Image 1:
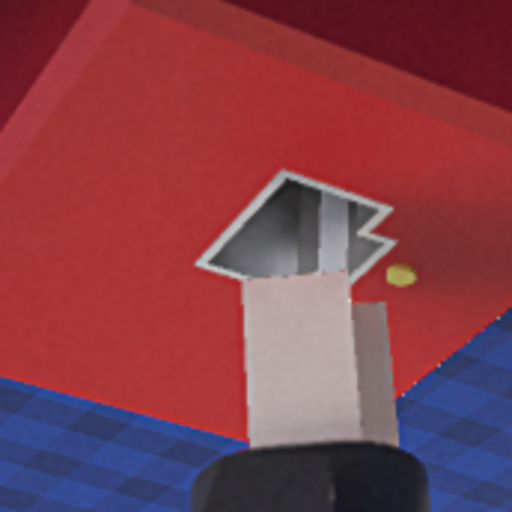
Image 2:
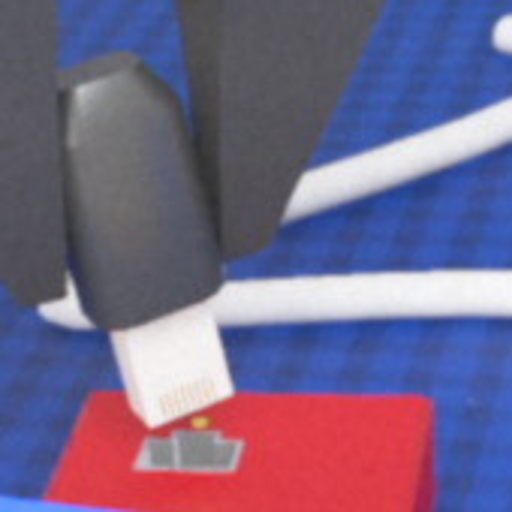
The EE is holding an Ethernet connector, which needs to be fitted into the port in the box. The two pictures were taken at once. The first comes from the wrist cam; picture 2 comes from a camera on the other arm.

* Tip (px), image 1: [302, 330]
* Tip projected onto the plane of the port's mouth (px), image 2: [186, 452]
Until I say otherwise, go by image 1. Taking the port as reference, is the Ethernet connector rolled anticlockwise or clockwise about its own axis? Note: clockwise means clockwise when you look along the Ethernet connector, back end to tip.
Anticlockwise
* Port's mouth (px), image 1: [291, 236]
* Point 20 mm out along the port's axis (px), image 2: [177, 317]
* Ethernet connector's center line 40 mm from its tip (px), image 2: [104, 116]
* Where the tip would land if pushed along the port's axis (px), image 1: [306, 237]
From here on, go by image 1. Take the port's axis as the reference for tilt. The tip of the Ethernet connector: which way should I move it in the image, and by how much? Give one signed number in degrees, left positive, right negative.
-5°
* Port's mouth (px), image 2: [188, 455]
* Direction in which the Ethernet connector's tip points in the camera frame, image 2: [0.26, 0.86, 0.44]
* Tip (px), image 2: [182, 403]
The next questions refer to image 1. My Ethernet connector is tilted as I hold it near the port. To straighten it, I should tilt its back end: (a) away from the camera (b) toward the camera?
a
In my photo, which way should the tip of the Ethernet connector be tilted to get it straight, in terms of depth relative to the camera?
Toward the camera
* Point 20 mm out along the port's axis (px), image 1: [280, 506]
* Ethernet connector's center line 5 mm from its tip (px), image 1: [306, 391]
